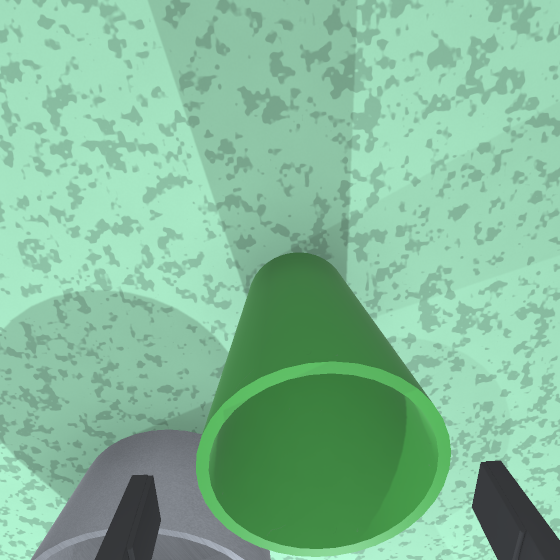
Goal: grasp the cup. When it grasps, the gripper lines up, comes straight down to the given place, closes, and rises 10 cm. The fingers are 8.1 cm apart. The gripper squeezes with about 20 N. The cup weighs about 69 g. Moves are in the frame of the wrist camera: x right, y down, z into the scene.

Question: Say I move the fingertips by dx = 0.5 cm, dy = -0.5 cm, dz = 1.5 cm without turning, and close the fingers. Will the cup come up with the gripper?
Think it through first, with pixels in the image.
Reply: Open fingertips: (188, 454) and (470, 443)
Their height above the table: 10.6 cm
Way in: clear.
The fingers overlap it by 0.6 cm from their tips.
Width at the pads: 6.9 cm
Once gripped, the pads press on it head-on.
Weight: about 69 g
Center of mass: (306, 356), 0.2 cm horizontally from the middle of where it's gripped
The pads can hold that.
Answer: Yes.
